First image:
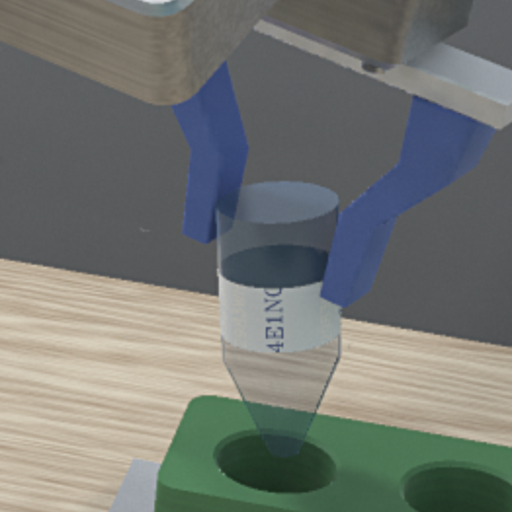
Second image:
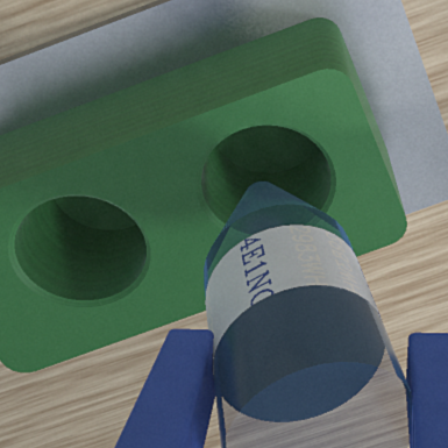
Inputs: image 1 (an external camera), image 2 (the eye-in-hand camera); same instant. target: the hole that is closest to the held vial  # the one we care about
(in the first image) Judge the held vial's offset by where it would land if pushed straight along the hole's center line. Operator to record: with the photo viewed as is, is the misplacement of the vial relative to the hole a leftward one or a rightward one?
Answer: Rightward
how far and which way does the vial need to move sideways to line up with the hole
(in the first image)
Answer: 1 mm left
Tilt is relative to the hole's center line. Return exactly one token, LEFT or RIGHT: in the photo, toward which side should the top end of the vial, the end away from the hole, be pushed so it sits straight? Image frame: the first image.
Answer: RIGHT
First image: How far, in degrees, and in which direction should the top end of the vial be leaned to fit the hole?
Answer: 8° to the right
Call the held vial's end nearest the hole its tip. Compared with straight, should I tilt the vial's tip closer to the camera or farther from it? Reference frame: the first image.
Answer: Farther from the camera.
